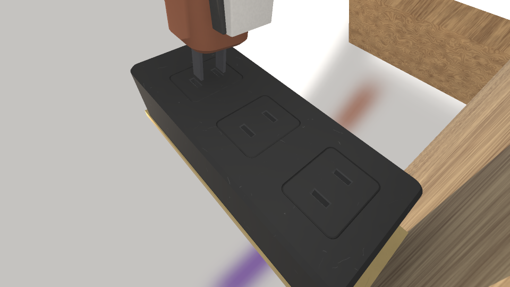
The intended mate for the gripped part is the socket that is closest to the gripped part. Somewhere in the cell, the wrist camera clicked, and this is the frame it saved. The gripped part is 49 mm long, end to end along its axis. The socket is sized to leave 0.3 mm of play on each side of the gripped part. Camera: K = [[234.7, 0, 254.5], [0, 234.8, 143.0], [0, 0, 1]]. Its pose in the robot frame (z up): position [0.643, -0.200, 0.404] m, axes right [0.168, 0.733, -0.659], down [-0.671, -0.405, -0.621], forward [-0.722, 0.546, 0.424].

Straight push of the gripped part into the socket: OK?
Not yet. Swing the gripped part's rear end 5 deg left and 3 deg to the near side, pivoting on its tip. Shift the gripped part 1.8 mm left. Then guide it straight in.

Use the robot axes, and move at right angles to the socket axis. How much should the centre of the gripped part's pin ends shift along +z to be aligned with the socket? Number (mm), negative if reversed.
+0.9

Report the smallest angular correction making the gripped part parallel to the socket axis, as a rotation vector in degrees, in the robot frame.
[0, 0, -6]

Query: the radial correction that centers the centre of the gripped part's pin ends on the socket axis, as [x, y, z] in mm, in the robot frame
[-0.3, -1.5, 0.9]

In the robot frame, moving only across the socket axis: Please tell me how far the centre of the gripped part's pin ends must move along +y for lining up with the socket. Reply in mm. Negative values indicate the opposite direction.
-1.5

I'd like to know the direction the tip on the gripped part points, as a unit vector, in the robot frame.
[-1.00, 0.06, 0.00]
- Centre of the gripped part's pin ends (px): (209,73)
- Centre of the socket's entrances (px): (206,77)
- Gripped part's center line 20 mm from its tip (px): (208,32)
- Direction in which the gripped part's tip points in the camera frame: [-0.12, 0.64, 0.75]
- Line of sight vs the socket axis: 53 deg
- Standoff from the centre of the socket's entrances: 2.1 mm
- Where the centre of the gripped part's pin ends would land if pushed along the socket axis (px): (210,77)
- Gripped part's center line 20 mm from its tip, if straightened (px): (204,33)
